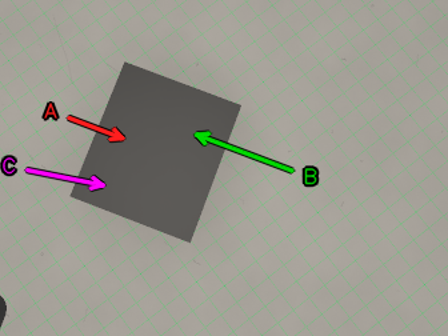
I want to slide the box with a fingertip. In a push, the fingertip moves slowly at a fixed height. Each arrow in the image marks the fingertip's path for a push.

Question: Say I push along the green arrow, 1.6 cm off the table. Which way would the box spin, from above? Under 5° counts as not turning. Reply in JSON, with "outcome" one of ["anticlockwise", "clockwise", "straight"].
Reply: {"outcome": "anticlockwise"}

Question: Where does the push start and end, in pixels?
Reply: From (291, 170) to (196, 134)
